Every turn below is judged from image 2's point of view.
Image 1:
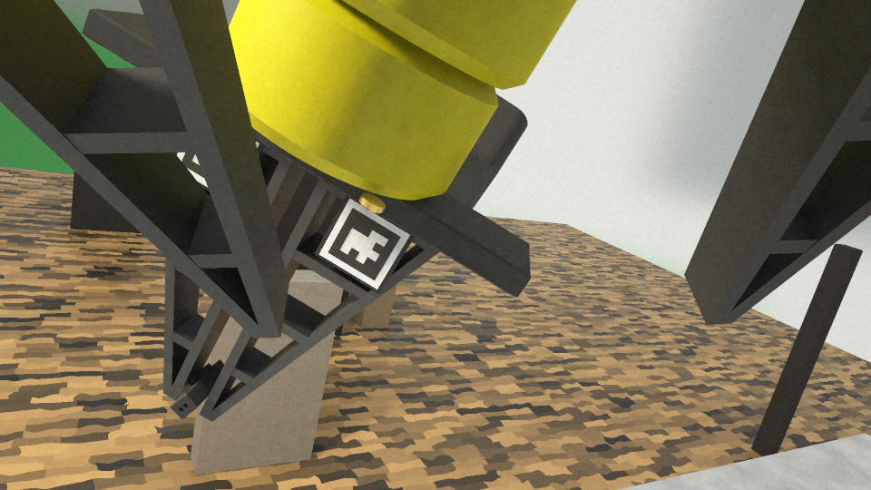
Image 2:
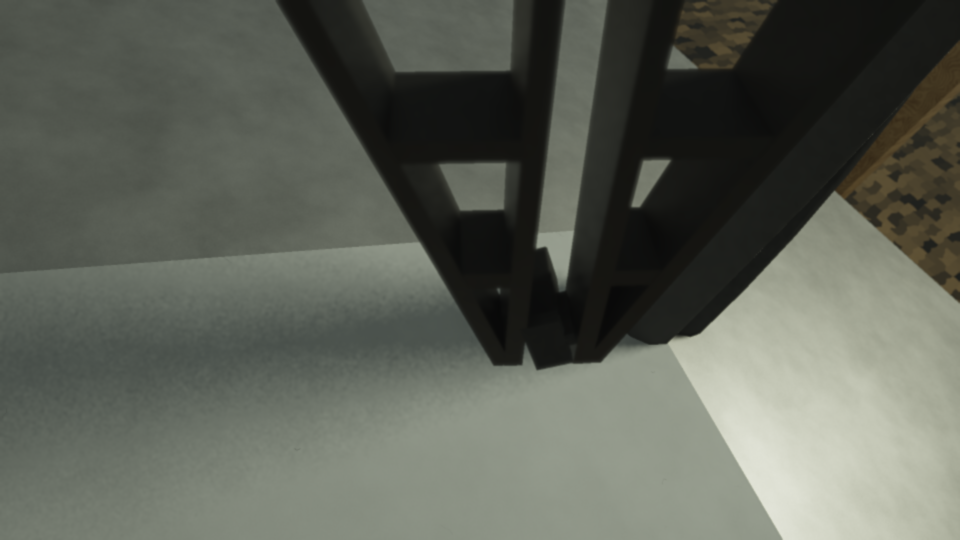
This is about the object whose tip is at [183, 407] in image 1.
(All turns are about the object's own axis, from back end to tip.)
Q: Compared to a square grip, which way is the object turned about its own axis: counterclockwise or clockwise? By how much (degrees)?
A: 18.1 degrees counterclockwise
